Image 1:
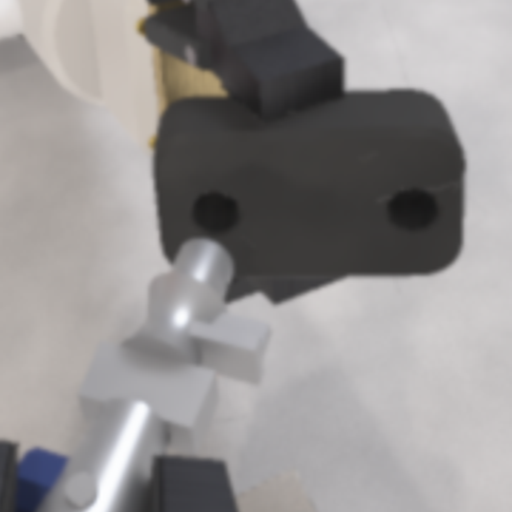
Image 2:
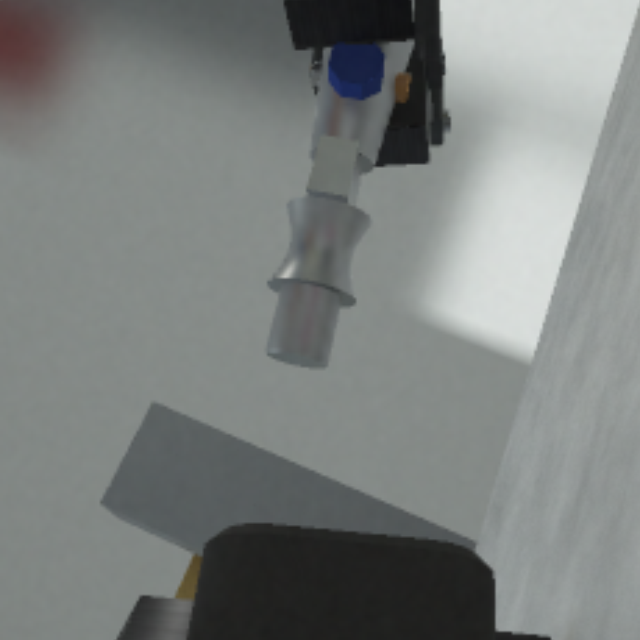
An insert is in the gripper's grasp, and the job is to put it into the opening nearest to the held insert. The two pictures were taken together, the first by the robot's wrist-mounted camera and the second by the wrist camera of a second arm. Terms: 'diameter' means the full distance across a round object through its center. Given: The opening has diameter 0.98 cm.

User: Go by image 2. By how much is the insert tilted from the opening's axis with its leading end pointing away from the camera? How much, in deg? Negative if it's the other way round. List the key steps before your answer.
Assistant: Leading end at (296, 360)
50 mm back along its center line: (362, 67)
If it were straight, that would be at (331, 114)
The difference has a component of 60.3 px closer to the camera
At about 4.02 px/mm, that's 60.3 / 4.02 = 15.0 mm
Its rear end leans asin(15.0 / 50) = 17° that way, so its leading end points farther from the camera
So: 17
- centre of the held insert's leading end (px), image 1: (207, 259)
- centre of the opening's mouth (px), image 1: (215, 214)
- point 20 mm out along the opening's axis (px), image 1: (213, 282)
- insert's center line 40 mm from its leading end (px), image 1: (113, 474)
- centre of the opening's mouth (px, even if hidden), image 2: (352, 560)
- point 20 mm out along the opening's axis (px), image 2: (365, 409)
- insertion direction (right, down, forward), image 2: [-0.08, 0.73, -0.68]
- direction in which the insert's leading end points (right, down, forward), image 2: [-0.20, 0.88, -0.43]
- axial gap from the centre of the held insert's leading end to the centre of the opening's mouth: 26.5 mm
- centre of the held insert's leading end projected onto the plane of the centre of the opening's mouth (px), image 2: (268, 552)
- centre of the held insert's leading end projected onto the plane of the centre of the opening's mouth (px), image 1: (211, 169)
